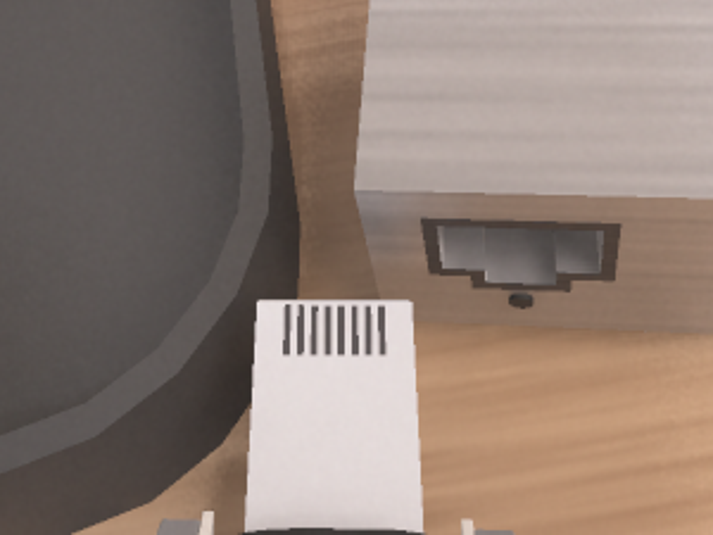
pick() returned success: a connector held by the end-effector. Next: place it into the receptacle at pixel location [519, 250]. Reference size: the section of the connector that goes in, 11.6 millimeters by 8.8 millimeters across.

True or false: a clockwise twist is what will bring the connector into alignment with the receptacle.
False
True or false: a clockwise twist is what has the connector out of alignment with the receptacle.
True
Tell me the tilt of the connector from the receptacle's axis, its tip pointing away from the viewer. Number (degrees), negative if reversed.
-1.1
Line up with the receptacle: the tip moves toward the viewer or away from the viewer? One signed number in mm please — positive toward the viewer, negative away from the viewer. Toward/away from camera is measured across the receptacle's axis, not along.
4.4
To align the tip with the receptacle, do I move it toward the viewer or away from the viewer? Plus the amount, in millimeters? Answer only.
Toward, 4.4 mm
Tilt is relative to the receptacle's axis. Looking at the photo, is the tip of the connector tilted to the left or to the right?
To the left.
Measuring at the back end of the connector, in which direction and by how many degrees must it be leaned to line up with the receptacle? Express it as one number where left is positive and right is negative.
+5.2°
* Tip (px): (334, 315)
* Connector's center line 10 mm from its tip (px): (334, 463)
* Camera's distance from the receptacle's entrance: 8.6 cm
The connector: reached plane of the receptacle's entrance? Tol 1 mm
No
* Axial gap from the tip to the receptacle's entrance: 4.1 mm
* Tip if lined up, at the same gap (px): (522, 305)
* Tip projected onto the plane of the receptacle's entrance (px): (339, 262)
